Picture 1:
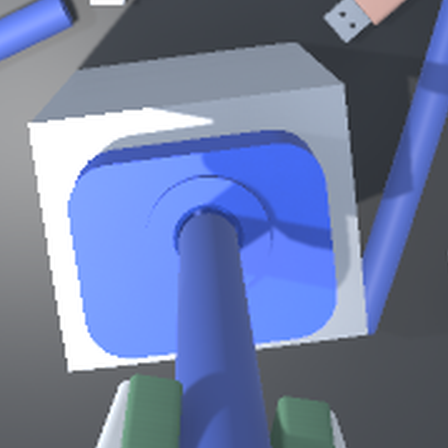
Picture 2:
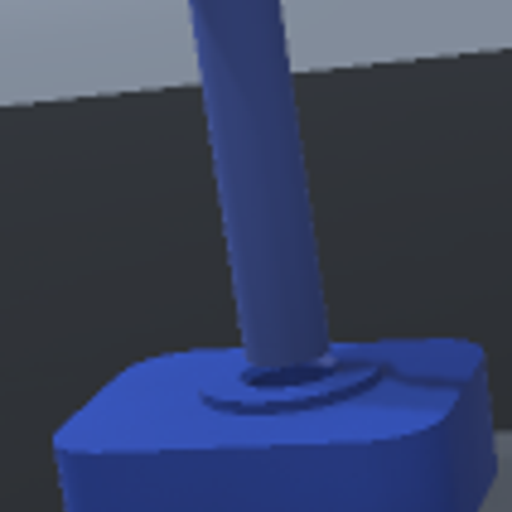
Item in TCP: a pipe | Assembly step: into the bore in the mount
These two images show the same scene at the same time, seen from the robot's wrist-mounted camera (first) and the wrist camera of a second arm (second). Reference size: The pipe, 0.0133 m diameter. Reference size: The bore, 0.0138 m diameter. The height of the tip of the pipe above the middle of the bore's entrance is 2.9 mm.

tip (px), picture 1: (208, 241)
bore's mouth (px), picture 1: (208, 238)
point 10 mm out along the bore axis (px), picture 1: (209, 249)
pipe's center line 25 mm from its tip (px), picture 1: (210, 272)
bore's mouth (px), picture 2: (291, 371)
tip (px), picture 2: (288, 353)
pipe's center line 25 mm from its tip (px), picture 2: (264, 198)
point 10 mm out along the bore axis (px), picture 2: (282, 310)
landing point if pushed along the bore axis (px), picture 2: (290, 371)
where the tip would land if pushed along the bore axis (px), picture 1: (208, 238)
